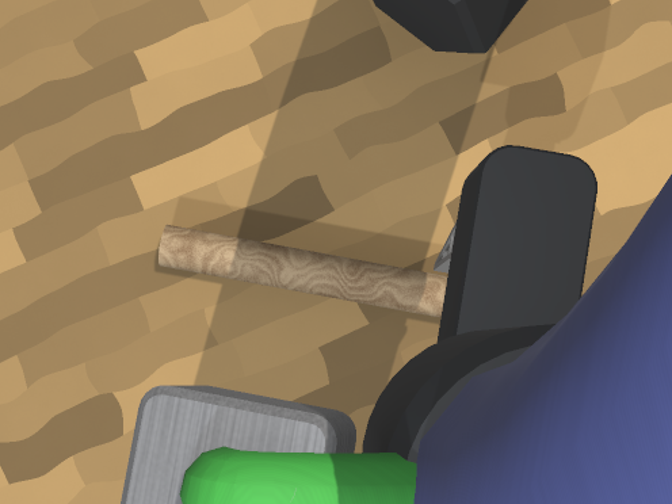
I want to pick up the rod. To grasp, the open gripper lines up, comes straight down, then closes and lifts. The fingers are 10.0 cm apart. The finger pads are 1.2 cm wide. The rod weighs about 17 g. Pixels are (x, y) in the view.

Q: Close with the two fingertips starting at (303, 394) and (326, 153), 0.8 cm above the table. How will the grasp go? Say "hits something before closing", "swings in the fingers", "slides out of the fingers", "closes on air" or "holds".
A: holds
